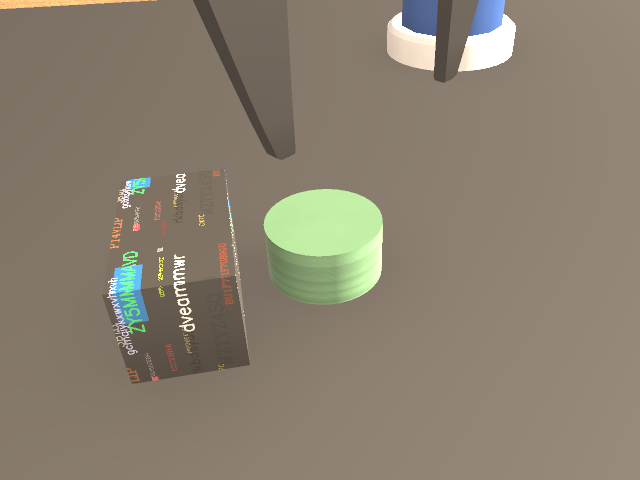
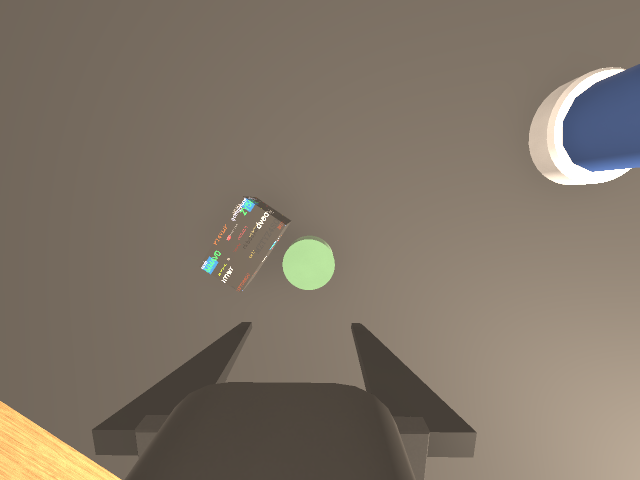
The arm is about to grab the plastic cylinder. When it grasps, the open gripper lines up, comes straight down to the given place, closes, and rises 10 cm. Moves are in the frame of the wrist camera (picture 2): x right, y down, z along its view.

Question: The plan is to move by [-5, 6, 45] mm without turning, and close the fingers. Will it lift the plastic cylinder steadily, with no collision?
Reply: No.

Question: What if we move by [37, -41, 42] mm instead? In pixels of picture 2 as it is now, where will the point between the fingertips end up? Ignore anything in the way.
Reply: [349, 258]

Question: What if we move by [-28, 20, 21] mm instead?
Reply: [266, 341]
